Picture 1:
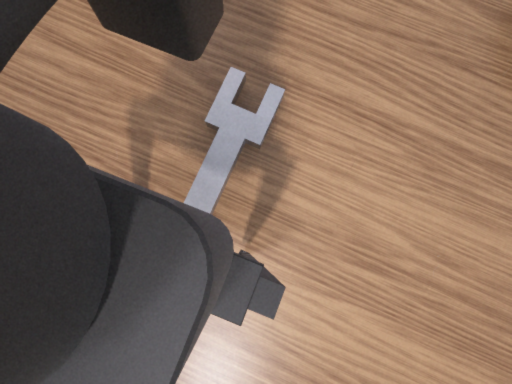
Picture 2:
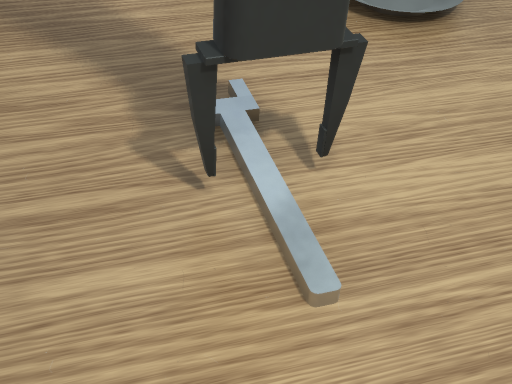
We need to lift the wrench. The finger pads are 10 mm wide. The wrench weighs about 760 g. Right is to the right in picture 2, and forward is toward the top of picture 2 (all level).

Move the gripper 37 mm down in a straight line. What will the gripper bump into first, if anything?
The table
